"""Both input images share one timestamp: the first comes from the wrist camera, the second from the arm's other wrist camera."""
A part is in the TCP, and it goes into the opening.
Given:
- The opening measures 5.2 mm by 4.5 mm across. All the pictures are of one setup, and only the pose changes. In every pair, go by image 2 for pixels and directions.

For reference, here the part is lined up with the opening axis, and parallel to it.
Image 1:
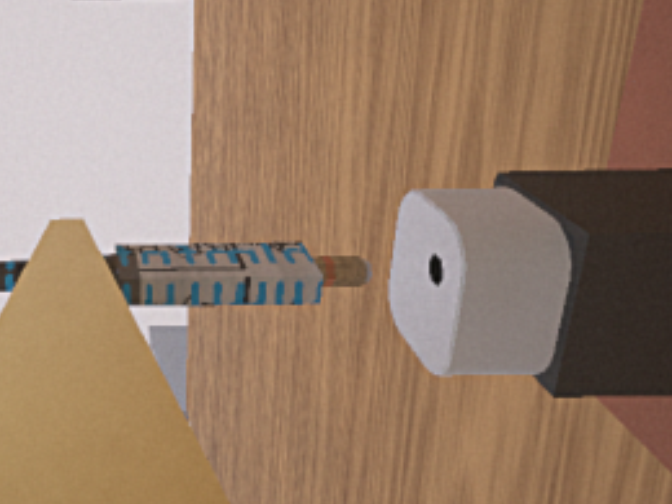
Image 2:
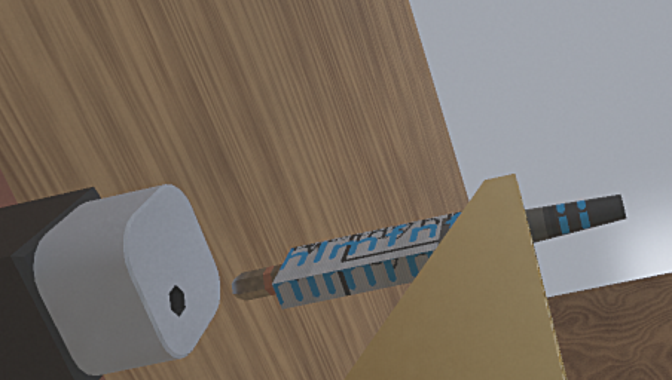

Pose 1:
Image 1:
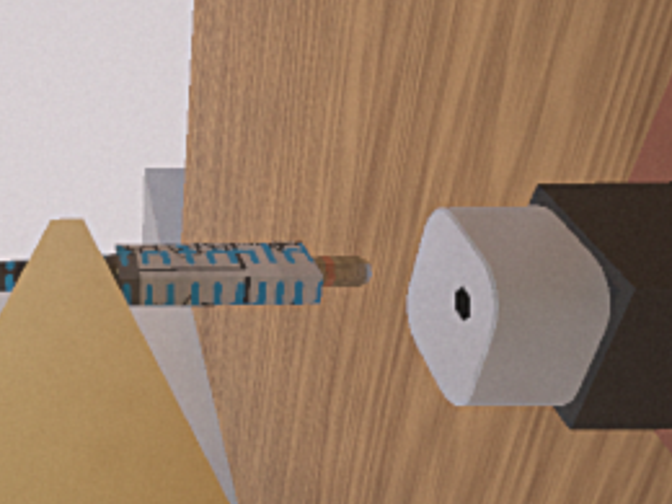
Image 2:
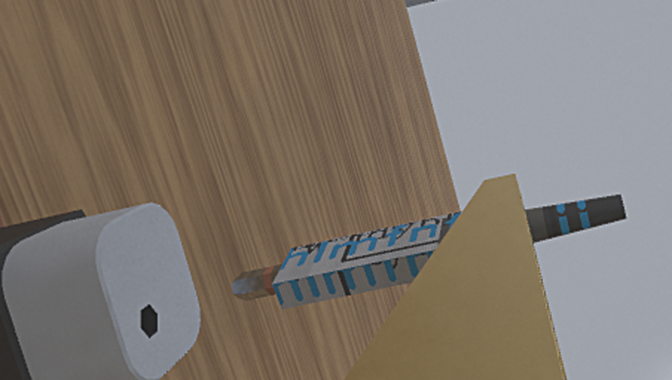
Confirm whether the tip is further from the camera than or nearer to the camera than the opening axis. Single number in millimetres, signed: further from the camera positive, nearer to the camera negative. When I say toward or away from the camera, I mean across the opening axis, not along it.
7
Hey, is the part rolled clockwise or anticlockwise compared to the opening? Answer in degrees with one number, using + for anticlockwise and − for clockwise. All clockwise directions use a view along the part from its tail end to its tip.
11.7
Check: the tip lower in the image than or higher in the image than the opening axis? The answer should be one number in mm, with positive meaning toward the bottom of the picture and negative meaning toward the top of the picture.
-2
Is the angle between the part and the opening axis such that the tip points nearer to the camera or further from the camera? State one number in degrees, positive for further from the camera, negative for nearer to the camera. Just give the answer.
0.0
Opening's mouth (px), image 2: (149, 320)
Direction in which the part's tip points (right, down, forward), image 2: [-0.97, 0.22, 0.09]

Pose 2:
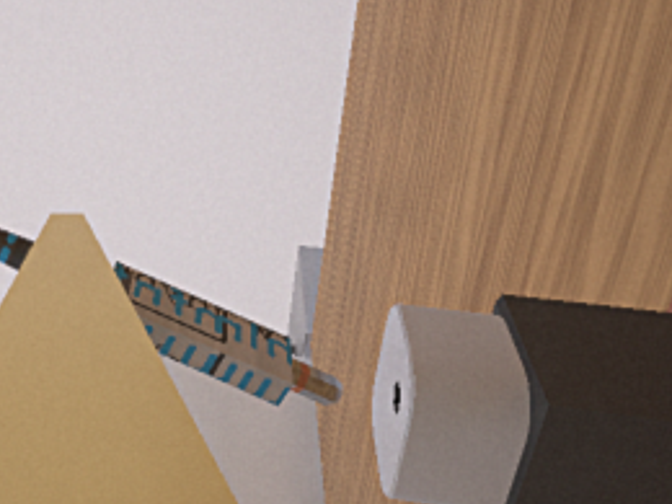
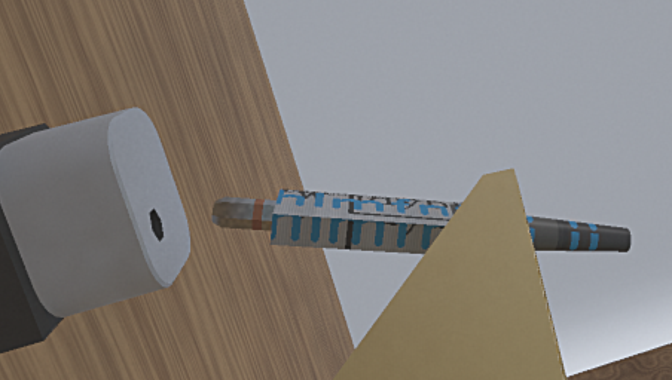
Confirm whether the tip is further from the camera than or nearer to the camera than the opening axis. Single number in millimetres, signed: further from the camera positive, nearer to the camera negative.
-1
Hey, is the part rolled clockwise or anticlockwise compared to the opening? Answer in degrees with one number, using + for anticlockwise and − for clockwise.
3.5
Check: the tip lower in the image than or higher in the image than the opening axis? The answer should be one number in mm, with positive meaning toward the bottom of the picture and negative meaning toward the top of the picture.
0
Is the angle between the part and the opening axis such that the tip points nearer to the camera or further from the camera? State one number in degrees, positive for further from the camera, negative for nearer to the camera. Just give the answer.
-5.1
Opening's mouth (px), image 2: (156, 224)
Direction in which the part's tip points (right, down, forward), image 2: [-0.97, -0.10, -0.20]

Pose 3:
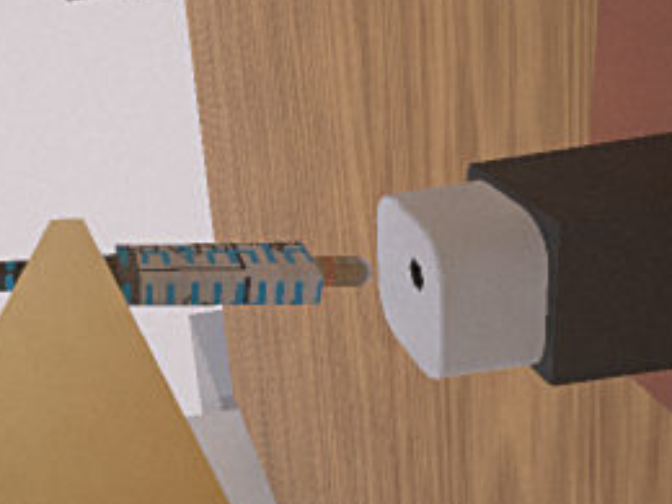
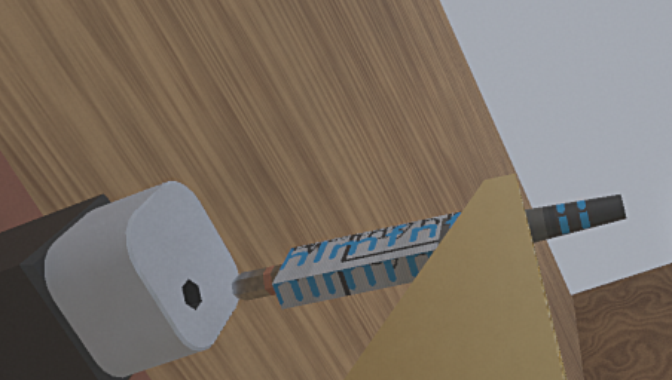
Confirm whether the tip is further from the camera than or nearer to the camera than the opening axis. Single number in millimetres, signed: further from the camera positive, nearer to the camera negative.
1
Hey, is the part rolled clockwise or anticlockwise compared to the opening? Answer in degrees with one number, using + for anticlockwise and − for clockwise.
0.0
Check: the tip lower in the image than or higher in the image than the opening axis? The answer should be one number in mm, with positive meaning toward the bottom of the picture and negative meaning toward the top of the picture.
1
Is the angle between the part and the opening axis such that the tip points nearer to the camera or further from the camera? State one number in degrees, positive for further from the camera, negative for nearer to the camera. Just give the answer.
-4.5
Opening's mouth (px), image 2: (192, 294)
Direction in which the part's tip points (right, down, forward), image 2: [-0.97, 0.22, 0.09]

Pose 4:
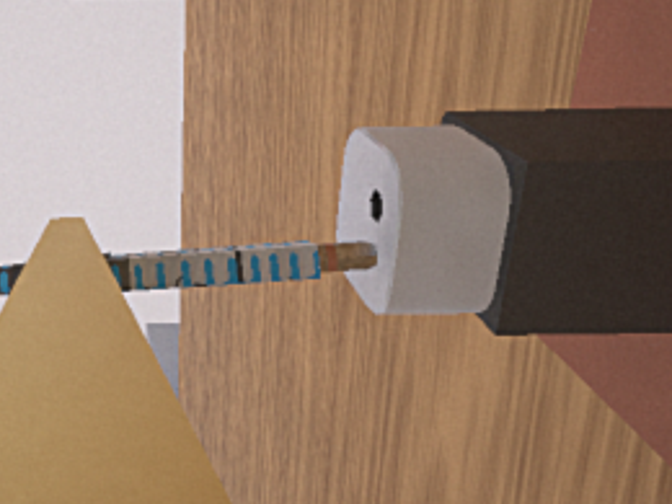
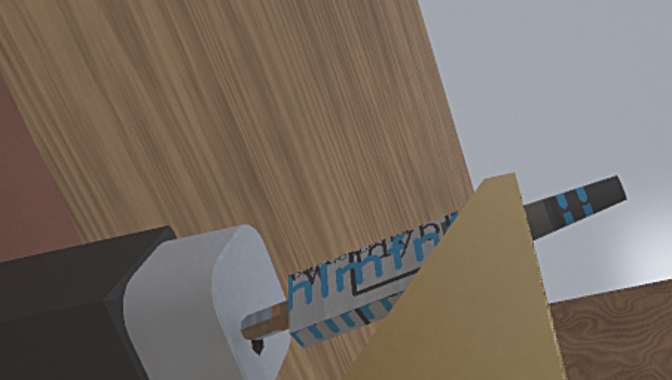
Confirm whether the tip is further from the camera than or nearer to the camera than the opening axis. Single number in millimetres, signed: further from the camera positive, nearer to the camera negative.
-7
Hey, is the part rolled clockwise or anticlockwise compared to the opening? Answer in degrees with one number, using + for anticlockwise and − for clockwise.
22.5
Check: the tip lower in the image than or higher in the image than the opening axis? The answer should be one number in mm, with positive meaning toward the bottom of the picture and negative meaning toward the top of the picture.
-2
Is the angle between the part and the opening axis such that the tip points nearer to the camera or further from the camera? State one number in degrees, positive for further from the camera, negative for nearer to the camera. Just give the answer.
-1.8
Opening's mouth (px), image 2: (257, 340)
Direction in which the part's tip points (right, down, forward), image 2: [-0.93, 0.36, 0.03]

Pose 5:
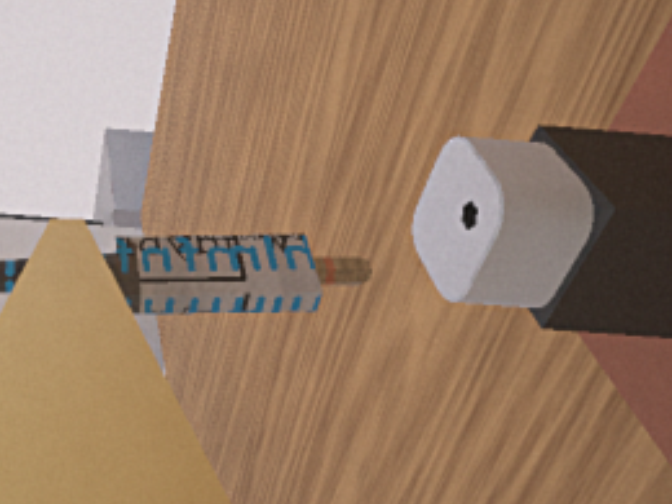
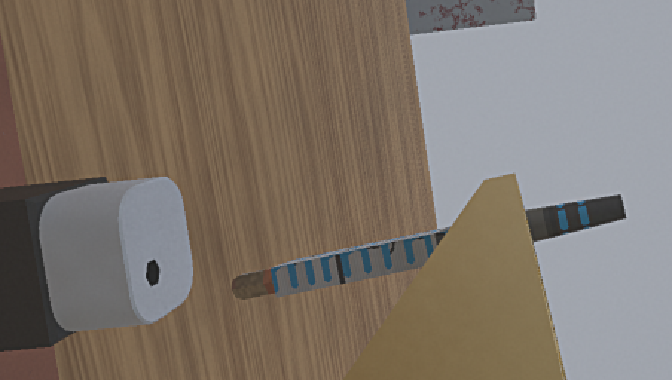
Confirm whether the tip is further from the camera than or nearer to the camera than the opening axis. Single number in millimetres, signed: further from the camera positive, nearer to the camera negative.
-15
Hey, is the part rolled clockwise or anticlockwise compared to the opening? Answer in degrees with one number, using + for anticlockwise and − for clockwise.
-8.6
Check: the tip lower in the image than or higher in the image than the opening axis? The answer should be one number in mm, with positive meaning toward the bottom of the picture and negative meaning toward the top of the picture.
4
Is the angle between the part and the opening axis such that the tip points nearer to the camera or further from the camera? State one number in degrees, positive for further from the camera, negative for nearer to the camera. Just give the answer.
1.9
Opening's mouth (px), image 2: (152, 272)
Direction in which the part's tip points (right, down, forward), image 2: [-0.97, 0.22, 0.09]
